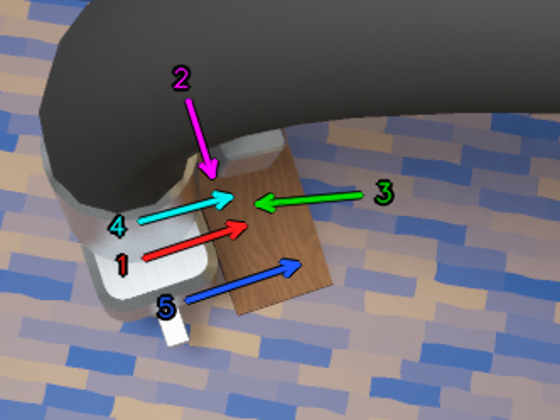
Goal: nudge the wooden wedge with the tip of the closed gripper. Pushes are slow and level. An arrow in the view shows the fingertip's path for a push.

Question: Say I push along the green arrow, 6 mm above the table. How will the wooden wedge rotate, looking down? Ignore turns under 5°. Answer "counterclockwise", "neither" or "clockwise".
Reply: neither
